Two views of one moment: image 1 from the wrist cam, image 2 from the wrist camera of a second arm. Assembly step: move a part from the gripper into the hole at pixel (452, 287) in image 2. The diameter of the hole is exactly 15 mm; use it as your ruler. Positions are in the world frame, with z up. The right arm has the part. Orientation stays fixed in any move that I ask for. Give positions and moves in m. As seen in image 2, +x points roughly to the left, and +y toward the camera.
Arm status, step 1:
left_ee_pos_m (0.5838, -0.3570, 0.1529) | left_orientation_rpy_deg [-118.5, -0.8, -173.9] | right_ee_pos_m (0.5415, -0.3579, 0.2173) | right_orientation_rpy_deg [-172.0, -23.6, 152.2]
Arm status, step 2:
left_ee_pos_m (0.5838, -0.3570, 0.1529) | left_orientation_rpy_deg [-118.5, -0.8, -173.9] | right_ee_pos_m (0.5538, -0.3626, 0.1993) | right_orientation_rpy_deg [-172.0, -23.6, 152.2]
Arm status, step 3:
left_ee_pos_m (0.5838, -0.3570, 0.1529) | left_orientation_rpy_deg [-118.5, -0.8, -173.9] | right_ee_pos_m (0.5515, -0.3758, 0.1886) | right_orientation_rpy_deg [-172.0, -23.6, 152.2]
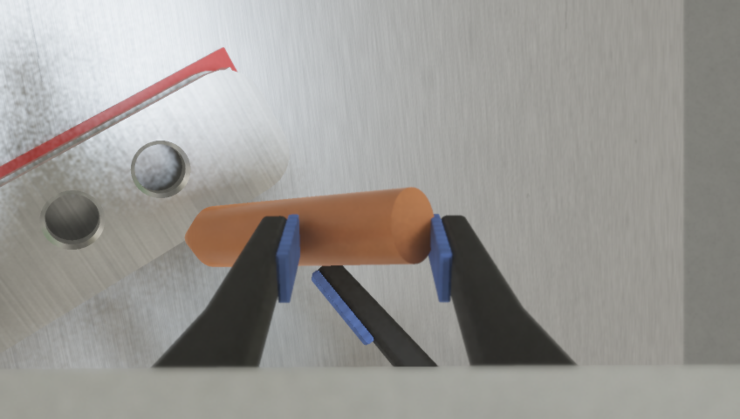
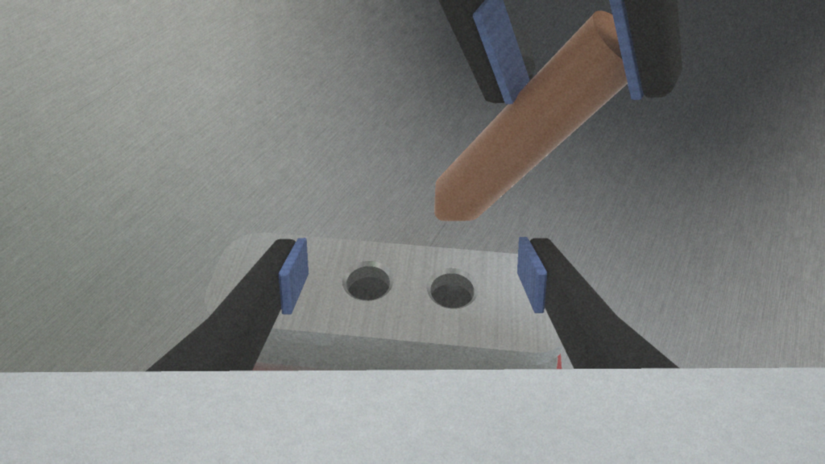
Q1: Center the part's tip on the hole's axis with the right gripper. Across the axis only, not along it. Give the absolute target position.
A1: (0.5463, -0.3866, 0.1886)
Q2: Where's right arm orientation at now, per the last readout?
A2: [-172.0, -23.6, 152.2]
